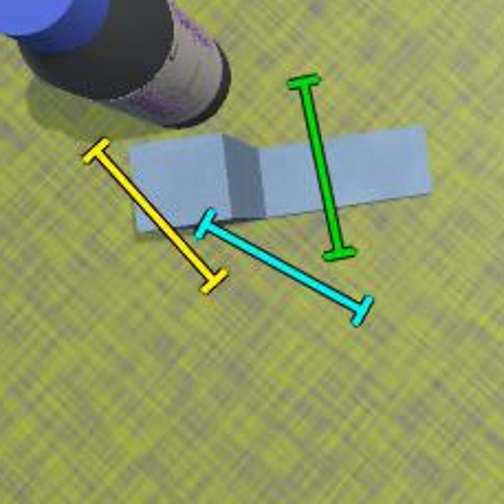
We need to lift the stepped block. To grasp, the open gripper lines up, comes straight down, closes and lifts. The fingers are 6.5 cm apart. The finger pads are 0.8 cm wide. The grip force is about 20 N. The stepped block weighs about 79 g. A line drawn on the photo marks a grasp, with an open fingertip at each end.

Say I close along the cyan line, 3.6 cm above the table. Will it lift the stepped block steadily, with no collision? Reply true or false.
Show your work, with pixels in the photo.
Open fingertips: (204, 224) and (362, 310)
Way in: a finger hits the stepped block at (159, 201).
Answer: false
